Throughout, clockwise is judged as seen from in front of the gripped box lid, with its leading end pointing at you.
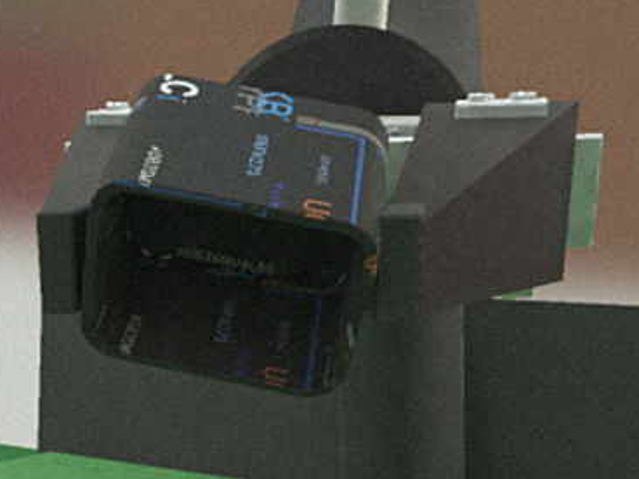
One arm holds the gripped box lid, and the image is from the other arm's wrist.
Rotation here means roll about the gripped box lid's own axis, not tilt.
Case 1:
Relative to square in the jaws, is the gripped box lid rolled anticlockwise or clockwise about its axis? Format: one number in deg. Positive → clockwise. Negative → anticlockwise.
14
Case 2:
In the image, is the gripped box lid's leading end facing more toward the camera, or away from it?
toward
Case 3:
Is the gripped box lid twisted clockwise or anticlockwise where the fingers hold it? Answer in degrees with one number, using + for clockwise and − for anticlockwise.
14
